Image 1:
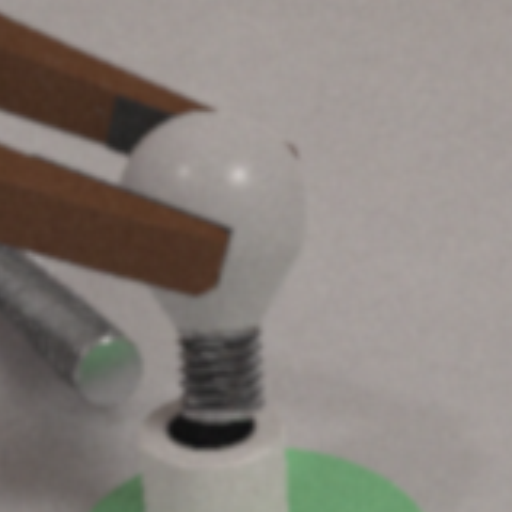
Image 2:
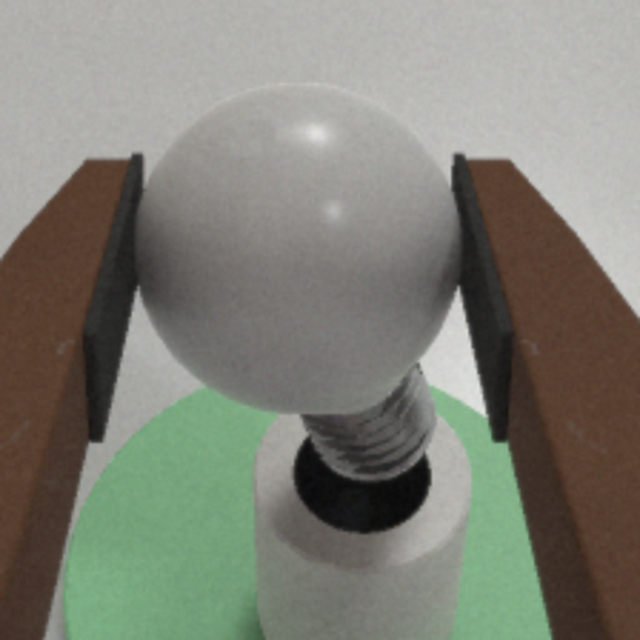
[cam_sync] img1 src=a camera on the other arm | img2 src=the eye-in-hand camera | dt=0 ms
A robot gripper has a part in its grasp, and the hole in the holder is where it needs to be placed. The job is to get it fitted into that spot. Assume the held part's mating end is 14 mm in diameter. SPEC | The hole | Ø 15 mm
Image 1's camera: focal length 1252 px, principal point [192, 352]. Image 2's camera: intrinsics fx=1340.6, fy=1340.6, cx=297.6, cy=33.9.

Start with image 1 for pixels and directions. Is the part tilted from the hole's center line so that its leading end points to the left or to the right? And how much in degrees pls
1° left
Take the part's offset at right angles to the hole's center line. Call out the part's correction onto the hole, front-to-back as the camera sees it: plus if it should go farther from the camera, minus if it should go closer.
+2.3 mm
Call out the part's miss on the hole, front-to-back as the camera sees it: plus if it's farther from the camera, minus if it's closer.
-2.3 mm
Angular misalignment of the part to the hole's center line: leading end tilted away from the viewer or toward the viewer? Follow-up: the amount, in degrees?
16° toward
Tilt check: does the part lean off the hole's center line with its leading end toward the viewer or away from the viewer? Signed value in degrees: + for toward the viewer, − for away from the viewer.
16
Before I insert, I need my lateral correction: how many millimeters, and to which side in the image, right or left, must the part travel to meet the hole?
2.1 mm, left
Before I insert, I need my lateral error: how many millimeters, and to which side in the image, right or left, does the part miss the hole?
2.1 mm, right
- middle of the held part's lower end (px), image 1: [222, 410]
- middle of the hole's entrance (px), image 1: [210, 427]
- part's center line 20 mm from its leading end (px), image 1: [216, 285]
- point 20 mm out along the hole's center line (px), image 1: [203, 316]
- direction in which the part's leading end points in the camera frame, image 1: [0.06, 0.98, 0.19]
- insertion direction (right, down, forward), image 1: [0.07, 0.89, 0.46]
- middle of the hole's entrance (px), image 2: [362, 471]
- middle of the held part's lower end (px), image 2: [375, 425]
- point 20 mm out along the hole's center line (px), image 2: [367, 349]
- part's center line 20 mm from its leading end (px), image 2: [329, 318]
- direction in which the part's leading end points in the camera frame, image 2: [0.26, 0.71, 0.65]
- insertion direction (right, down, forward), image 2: [0.00, 0.80, 0.60]
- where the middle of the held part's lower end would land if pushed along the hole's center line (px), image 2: [373, 449]
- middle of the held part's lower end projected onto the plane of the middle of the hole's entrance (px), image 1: [224, 433]
